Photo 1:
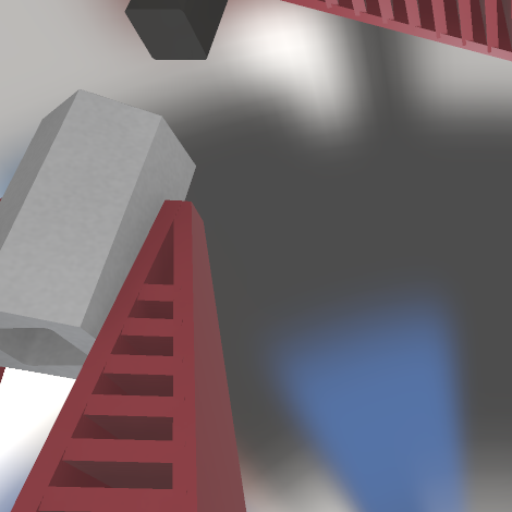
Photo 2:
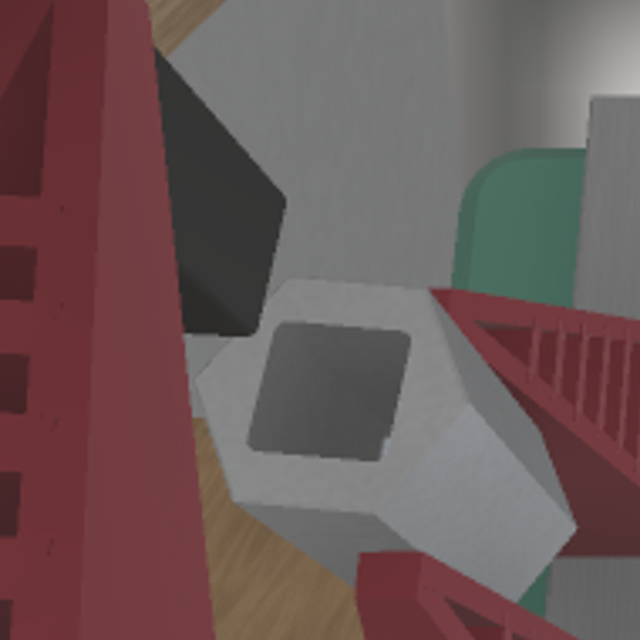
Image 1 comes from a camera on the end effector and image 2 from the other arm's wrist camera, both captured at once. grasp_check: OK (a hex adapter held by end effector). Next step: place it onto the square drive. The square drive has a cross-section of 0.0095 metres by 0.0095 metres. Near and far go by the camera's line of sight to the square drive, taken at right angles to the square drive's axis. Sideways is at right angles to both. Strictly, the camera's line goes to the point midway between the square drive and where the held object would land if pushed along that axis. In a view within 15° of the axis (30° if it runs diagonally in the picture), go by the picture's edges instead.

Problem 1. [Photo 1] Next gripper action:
It's lined up and straight, so guide it straight on.
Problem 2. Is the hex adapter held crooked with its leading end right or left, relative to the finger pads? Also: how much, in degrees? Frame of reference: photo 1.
0°
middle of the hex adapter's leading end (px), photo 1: [123, 142]
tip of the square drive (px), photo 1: [167, 35]
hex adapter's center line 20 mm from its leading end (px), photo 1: [76, 253]
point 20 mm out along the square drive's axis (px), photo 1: [130, 122]
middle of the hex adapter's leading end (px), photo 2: [329, 390]
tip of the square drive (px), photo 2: [193, 259]
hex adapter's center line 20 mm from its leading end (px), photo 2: [414, 471]
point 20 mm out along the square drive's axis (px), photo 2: [310, 371]
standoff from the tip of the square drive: 2.4 cm
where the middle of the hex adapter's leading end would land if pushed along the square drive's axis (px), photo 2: [193, 260]
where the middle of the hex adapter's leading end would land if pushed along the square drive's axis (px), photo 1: [167, 35]
